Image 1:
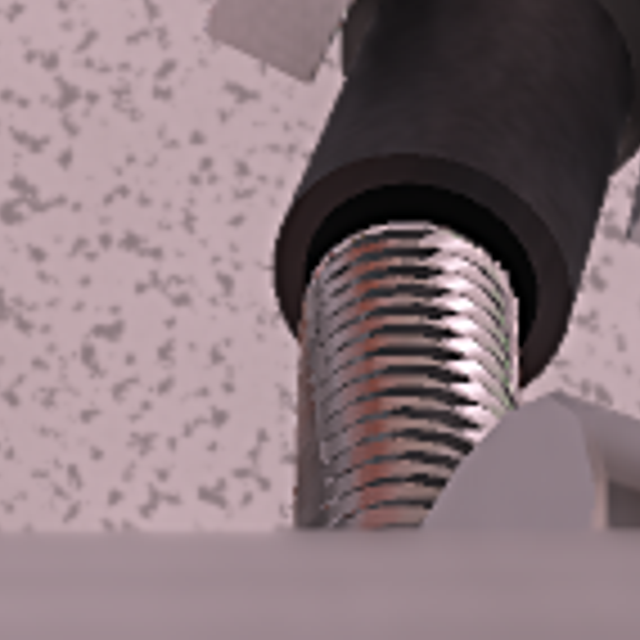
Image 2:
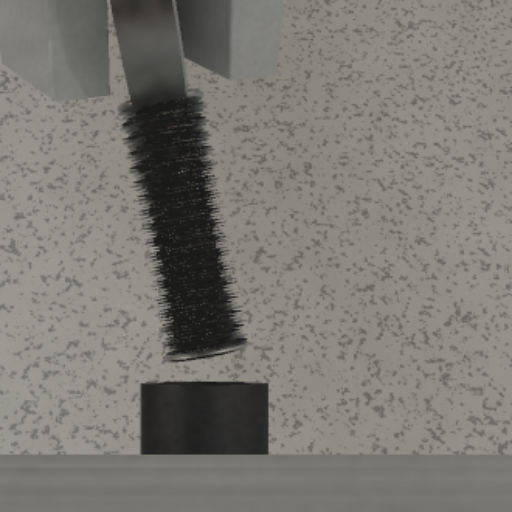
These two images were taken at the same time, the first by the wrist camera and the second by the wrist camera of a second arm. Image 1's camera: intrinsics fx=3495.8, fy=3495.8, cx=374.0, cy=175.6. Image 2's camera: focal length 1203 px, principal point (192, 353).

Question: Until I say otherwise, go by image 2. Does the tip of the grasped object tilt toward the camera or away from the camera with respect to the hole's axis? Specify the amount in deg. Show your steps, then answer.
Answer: If it were straight, the grasped object would be seen about 89° from end-on
It's seen about 85° from end-on
Its rear end leans 89 - 85 = 4° toward the camera, so its tip points away from the camera
Answer: 4° away
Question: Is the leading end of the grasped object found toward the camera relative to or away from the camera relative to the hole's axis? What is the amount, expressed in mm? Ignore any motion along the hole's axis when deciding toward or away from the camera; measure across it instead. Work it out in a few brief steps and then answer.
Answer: Image 2: tip at (207, 354), hole at (204, 383)
Image 1: tip at (408, 308), hole at (420, 286)
Let g be the gap along the axis, d the offset away from image 2's camera, and s the offset to the right in image 2
s ≈ 0.3 mm
In image 2 it looks 3.3 mm out along the axis: 1.0 g + 0.03 d = 3.3
In image 1 it looks 1.1 mm out along the axis: 0.56 g + 0.82 d - 0.11 s = 1.1
Solving: g = 3.3 mm, d = -0.9 mm
Answer: 0.9 mm toward
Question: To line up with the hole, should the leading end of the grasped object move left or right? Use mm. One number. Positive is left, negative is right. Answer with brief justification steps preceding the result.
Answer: Tip at (207, 354), hole at (204, 383)
Gap along the axis ≈ 3.3 mm
Pushed straight in, it lands at (207, 383)
Its miss has a component of 2.6 px right
Scale that way ≈ 8.97 px/mm
Offset = 2.6 / 8.97 = 0.3 mm
Answer: 0.3
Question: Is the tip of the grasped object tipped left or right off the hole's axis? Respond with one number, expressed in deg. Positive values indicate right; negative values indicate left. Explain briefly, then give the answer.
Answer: Tip at (207, 354)
30 mm back along its center line: (157, 84)
If it were straight, that would be at (207, 83)
The difference has a component of 49.2 px left
At about 9.09 px/mm, that's 49.2 / 9.09 = 5.4 mm
Its rear end leans asin(5.4 / 30) = 10° that way, so its tip points right
Answer: 10
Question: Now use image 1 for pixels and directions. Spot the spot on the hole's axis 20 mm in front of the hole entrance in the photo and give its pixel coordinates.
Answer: (330, 534)
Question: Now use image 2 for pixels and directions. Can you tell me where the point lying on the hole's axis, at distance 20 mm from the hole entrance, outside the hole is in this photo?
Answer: (204, 204)
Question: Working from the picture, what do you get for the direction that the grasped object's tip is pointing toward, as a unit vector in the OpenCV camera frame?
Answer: [0.18, 0.98, 0.08]
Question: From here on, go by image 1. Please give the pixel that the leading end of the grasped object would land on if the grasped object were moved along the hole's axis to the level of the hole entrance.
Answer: (422, 270)
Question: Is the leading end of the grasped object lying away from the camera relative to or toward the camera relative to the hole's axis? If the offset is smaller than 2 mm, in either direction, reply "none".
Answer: none
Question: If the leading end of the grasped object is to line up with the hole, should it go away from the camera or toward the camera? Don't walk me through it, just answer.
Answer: away
